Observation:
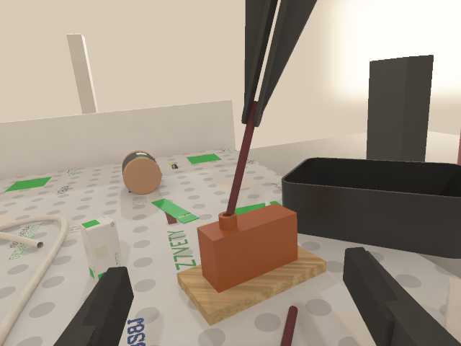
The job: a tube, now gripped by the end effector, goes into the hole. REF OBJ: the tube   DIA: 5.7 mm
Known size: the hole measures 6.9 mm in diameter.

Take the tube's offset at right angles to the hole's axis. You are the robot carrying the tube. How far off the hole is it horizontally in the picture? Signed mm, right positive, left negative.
+2.1 mm

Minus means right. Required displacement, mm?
2.1 mm

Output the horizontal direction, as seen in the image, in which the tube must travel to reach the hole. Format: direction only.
left

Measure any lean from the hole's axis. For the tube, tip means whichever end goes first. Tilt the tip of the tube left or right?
Right

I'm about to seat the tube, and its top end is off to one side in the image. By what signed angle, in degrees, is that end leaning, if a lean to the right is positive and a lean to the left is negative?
17°

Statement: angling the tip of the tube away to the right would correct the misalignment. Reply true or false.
true
